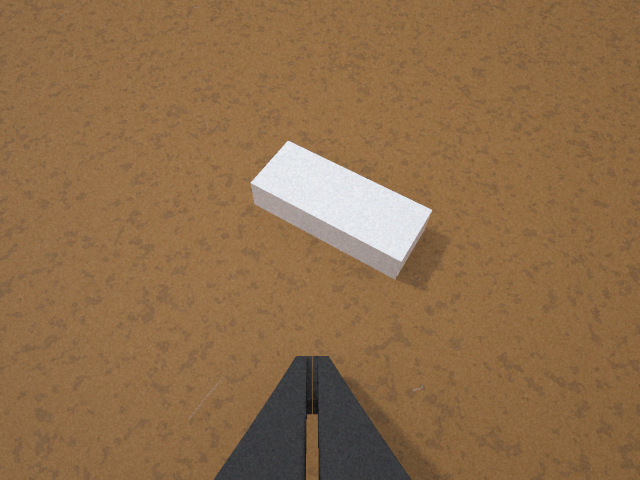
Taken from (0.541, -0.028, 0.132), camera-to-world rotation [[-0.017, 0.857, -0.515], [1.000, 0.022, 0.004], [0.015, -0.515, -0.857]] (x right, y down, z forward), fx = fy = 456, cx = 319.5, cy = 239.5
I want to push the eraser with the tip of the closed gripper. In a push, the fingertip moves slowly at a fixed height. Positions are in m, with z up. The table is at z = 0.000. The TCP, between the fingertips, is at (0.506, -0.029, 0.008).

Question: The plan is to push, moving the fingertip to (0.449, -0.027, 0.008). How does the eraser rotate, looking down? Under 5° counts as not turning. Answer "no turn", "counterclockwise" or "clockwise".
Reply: clockwise

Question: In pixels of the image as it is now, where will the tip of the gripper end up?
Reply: (322, 194)

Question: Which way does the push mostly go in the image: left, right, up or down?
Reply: up

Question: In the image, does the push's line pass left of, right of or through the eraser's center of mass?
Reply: Left of it

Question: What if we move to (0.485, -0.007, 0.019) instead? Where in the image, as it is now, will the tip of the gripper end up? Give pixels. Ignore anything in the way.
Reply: (393, 277)

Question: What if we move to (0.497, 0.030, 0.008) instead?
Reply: (521, 335)

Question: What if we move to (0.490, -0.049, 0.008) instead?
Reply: (245, 306)
